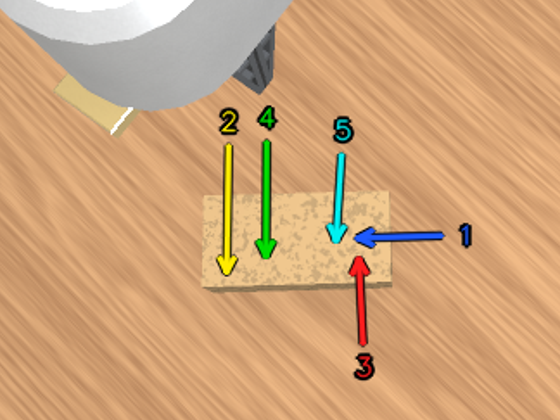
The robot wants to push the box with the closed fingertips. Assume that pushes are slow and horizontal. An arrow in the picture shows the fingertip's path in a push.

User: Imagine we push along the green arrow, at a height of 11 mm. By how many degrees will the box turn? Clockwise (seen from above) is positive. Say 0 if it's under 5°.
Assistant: -34
